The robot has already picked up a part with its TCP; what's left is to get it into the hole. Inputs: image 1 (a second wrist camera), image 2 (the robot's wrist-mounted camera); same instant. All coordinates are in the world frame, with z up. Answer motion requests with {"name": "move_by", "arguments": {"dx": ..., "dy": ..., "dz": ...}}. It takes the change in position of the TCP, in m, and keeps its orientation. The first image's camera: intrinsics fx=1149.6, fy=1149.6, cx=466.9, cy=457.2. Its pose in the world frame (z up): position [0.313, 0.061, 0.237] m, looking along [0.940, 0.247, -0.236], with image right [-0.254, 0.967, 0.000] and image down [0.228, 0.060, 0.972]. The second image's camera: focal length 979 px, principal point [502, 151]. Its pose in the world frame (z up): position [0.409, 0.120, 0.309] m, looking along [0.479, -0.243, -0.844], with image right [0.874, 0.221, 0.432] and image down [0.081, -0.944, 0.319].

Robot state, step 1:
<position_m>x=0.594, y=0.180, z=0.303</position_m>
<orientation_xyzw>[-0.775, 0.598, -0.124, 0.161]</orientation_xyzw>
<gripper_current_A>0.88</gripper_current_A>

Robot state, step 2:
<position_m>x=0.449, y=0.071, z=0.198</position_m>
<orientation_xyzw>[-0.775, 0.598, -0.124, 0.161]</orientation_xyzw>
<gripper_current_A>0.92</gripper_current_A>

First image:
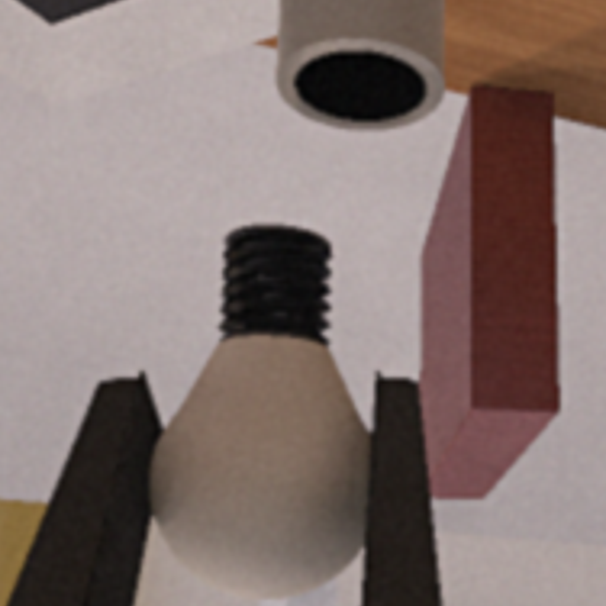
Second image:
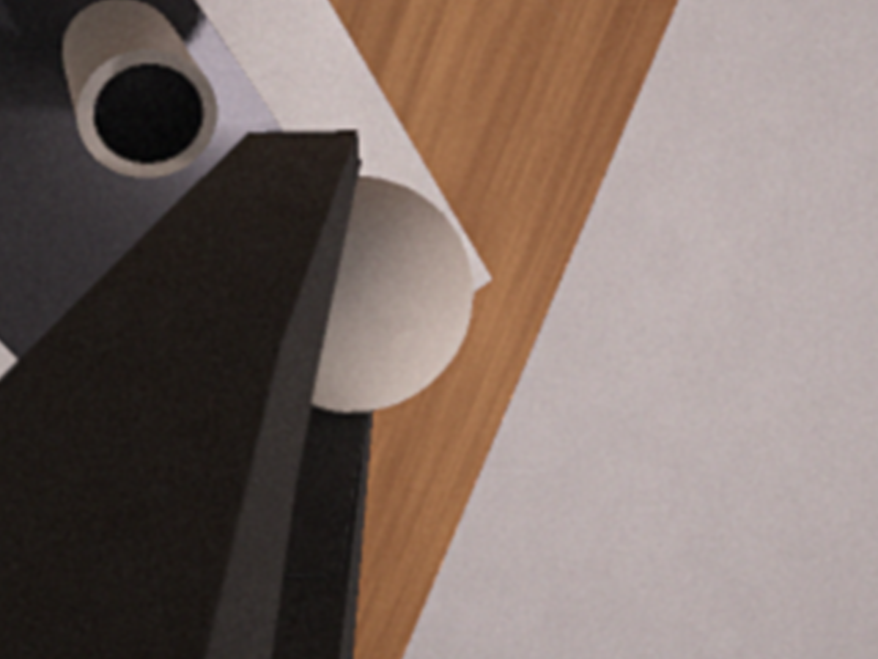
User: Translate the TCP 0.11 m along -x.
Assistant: {"name": "move_by", "arguments": {"dx": -0.110, "dy": 0.000, "dz": 0.000}}
